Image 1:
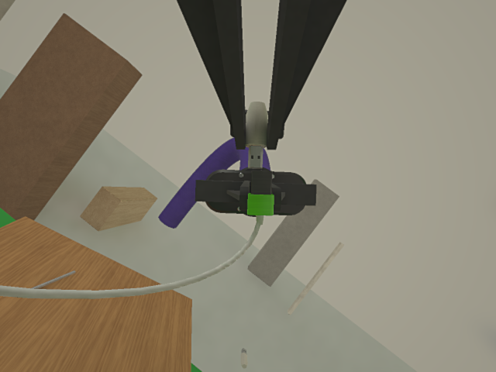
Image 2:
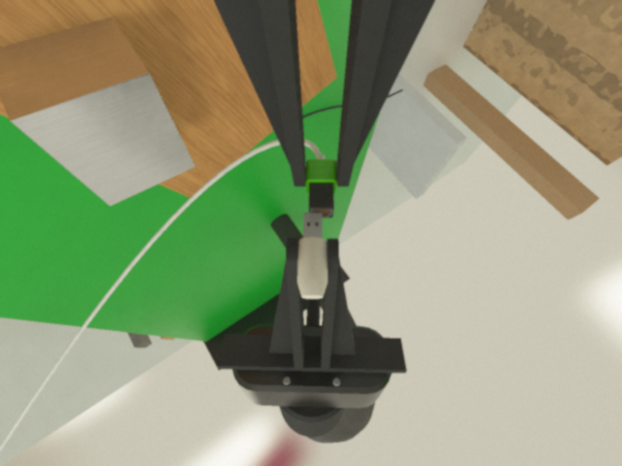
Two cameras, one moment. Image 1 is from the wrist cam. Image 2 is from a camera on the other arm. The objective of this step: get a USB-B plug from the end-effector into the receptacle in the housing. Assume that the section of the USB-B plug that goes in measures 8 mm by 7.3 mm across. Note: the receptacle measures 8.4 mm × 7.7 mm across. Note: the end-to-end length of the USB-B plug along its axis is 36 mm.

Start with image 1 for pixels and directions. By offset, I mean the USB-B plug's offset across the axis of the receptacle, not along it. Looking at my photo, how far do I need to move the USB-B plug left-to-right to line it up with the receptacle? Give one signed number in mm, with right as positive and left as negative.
+4 mm
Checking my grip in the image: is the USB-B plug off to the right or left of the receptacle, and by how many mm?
Left, 4 mm
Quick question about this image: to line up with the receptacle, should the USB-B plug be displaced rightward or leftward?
It should be displaced rightward.
